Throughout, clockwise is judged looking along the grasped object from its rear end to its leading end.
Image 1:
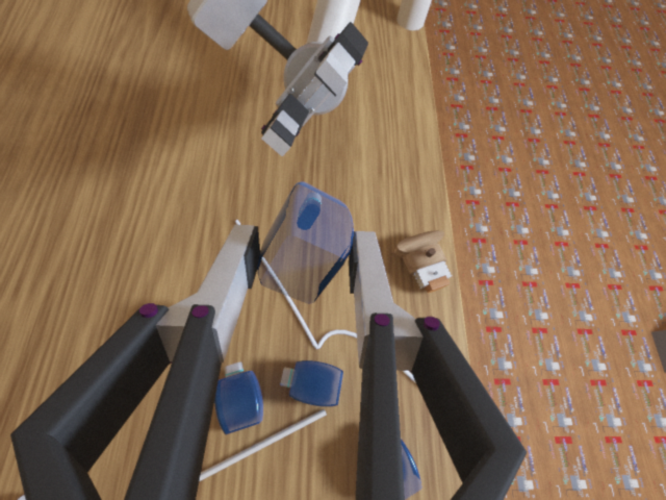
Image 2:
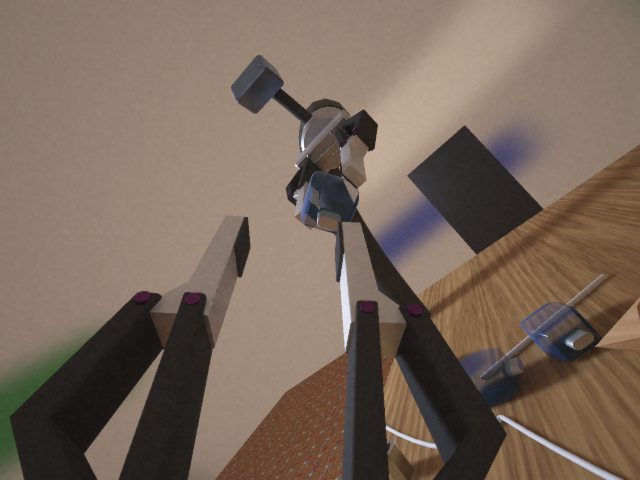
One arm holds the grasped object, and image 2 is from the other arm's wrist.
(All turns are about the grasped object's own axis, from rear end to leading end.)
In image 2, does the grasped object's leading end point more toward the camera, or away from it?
Toward
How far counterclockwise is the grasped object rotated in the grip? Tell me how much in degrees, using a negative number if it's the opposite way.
-26
